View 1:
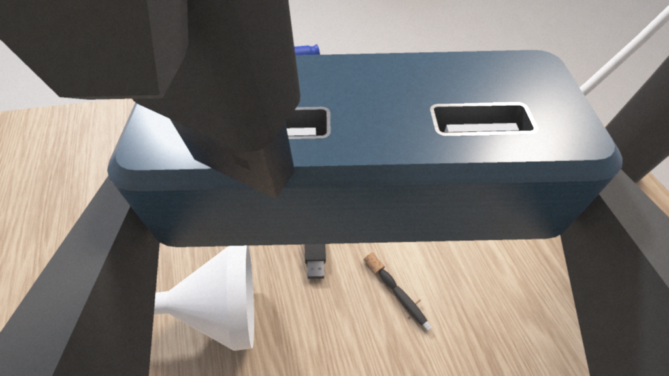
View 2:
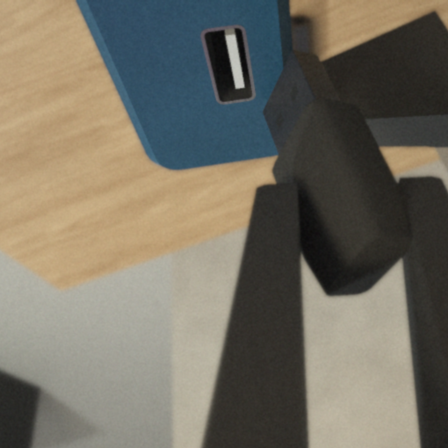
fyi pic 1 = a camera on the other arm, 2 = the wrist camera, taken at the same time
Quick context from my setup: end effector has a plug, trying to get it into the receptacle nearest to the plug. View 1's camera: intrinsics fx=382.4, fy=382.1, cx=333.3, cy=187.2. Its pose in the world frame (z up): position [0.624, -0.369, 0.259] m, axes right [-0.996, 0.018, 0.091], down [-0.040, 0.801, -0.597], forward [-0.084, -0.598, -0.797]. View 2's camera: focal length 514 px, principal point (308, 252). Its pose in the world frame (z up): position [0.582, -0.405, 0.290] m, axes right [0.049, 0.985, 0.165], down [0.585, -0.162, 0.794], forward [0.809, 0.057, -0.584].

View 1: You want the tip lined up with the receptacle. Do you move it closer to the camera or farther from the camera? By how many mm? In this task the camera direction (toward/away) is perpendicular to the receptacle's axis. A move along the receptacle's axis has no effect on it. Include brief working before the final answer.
View 1: tip at (244, 165), receptacle at (280, 123)
View 2: tip at (288, 84), receptacle at (229, 67)
Let g be the gap along the axis, d the offset away from view 1's camera, and s the offset to the right in view 1
s ≈ -5.7 mm
In view 1 it looks -4.3 mm out along the axis: 0.74 g + 0.68 d + 0.05 s = -4.3
In view 2 it looks 8.6 mm across the axis (right is positive): -0.95 d - 0.31 s = 8.6
Solving: g = 1.2 mm, d = -7.2 mm
Answer: Farther, 7.2 mm
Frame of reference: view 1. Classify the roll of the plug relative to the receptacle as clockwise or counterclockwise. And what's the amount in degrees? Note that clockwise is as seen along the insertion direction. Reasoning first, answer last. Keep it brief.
Across its tip, its midline runs from (233, 179) to (254, 151)
Matched to the receptacle, that would run from (242, 181) to (245, 149)
So it's rolled about 29° clockwise
Answer: Clockwise, 29 degrees
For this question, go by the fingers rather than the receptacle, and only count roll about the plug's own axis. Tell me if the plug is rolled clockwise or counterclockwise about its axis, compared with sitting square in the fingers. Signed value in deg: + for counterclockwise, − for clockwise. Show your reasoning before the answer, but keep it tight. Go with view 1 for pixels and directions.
Across its tip, its midline runs from (233, 179) to (254, 151)
Square in the fingers, that would run from (242, 181) to (245, 149)
So it's rolled about 29° clockwise
Answer: -29
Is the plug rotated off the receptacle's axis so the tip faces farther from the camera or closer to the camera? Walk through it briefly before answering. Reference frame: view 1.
Tip at (244, 165)
10 mm back along its center line: (222, 111)
If it were straight, that would be at (224, 100)
The difference has a component of 9.2 px closer to the camera
At about 6.5 px/mm, that's 9.2 / 6.5 = 1.4 mm
Its back end leans asin(1.4 / 10) = 8° that way, so its tip points farther from the camera
Answer: Farther
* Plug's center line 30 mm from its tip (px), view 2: (357, 241)
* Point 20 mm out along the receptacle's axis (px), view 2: (243, 171)
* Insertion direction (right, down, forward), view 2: [-0.16, -0.85, 0.50]
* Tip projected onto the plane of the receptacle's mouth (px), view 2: (287, 79)
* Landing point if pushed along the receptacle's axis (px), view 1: (245, 171)
